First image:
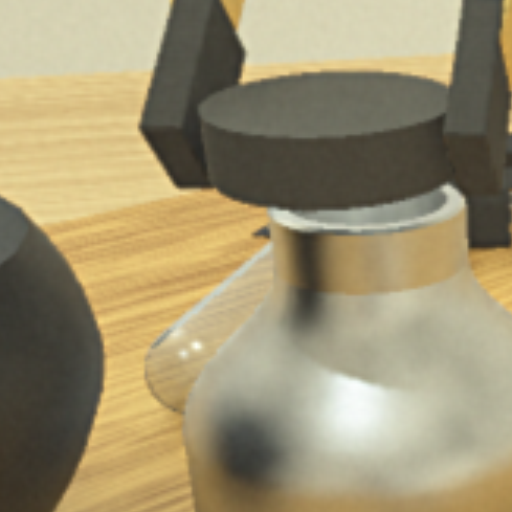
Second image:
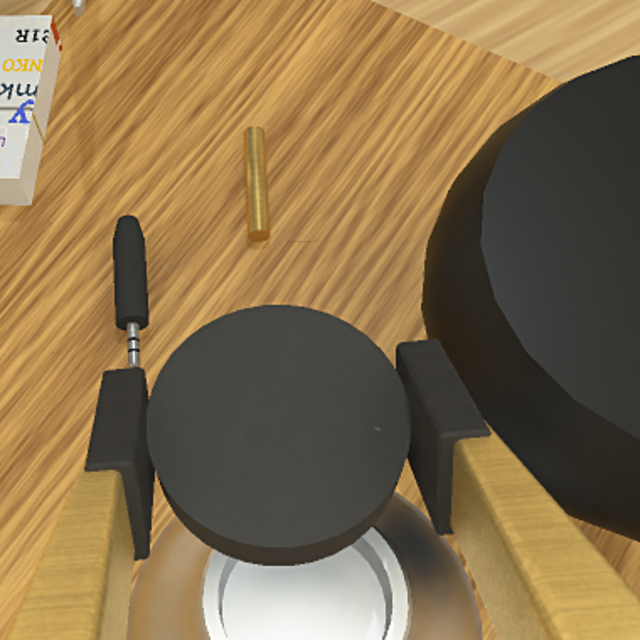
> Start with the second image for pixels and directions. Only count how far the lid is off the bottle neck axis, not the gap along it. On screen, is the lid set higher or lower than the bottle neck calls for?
higher

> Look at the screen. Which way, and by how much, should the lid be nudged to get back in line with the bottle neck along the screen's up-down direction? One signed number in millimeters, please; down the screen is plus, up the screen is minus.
+25 mm

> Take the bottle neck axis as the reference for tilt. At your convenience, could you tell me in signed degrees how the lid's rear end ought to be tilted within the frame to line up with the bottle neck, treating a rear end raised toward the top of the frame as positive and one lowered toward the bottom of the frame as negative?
-2°

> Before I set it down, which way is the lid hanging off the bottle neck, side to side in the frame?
Left
